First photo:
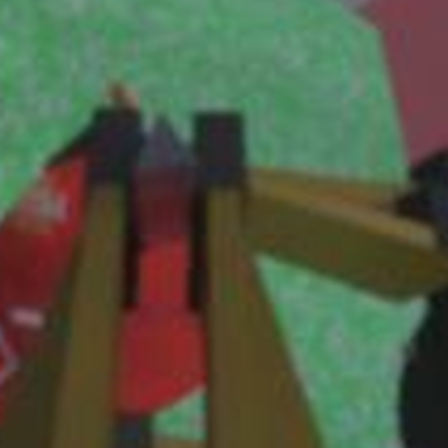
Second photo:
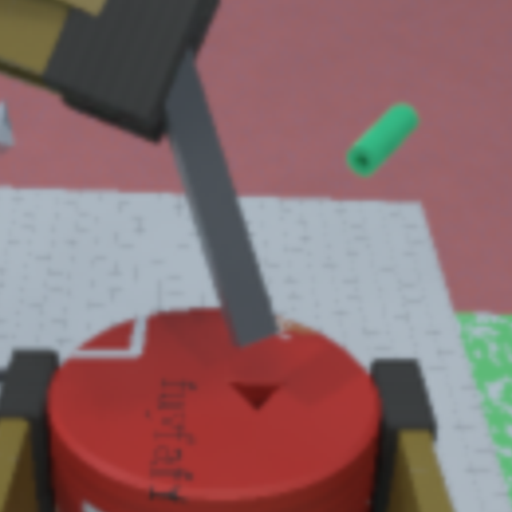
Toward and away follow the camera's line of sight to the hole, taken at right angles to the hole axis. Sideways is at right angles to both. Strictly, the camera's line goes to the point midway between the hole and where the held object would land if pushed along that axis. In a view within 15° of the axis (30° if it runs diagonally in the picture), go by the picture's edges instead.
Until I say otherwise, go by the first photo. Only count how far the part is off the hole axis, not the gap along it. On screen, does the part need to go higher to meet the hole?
Yes
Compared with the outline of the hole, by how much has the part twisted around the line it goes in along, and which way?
Clockwise, 17°.
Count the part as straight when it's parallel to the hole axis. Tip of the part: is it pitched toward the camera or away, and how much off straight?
Away, 32°
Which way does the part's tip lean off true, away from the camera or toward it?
Away
